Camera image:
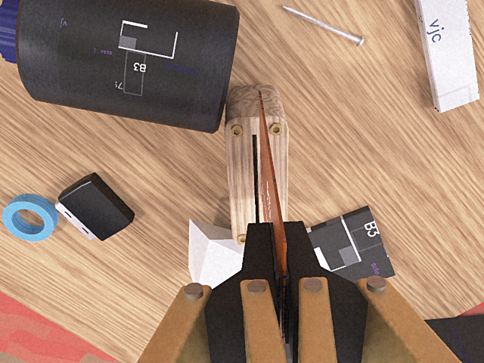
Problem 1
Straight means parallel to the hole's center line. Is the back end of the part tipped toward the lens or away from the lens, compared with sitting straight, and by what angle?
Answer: Away from the lens, 5°
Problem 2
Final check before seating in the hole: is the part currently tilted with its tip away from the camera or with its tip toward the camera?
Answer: It is tilted with its tip 5° toward the camera.
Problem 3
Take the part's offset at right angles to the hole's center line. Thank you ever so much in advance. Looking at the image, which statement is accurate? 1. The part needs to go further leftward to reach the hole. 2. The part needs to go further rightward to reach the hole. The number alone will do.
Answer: 1
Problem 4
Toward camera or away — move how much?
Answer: 22 mm away from the camera.
